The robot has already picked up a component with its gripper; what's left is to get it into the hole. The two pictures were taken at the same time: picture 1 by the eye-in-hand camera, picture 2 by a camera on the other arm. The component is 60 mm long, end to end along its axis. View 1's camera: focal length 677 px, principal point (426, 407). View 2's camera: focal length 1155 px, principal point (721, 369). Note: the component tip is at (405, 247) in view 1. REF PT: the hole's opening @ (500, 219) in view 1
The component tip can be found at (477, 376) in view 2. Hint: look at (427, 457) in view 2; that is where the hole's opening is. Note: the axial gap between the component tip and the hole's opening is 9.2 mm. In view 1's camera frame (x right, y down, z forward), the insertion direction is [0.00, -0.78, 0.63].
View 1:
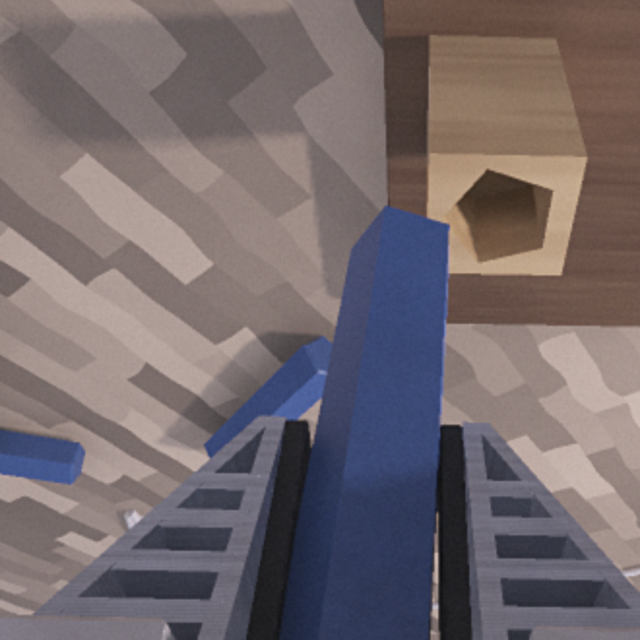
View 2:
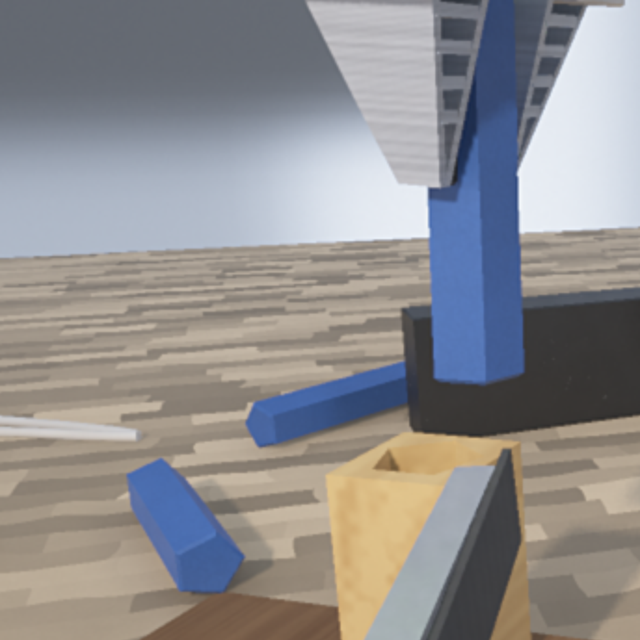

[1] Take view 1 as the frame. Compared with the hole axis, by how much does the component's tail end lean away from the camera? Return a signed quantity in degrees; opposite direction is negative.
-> 0
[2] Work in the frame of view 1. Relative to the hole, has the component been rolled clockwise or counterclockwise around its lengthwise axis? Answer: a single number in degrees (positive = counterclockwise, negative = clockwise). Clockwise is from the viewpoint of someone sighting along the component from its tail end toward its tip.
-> 2
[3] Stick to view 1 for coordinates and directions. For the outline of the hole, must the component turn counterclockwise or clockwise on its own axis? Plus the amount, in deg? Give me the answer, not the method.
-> 2° clockwise
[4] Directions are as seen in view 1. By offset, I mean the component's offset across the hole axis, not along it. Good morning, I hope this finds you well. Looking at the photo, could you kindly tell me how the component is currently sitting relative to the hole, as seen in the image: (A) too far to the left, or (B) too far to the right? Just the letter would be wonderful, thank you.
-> A
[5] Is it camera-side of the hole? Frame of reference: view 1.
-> Yes.
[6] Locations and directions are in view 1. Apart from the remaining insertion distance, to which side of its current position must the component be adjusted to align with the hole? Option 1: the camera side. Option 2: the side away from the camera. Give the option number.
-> 2
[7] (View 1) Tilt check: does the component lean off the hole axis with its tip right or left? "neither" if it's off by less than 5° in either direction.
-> neither
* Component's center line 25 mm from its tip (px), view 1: (389, 387)
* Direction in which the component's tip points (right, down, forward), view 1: [0.05, -0.77, 0.63]
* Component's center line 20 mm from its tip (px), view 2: (473, 250)
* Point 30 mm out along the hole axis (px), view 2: (412, 258)
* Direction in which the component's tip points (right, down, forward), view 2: [-0.01, 0.98, 0.20]
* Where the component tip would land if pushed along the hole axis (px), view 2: (480, 432)
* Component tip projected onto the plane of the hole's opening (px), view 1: (407, 206)
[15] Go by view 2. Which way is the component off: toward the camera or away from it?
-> Away from the camera, 11 mm.
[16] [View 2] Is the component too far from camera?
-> Yes
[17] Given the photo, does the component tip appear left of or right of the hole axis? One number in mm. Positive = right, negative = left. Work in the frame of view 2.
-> 8
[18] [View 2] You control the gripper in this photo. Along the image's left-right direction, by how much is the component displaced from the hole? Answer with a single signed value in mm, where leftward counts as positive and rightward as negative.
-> -8 mm
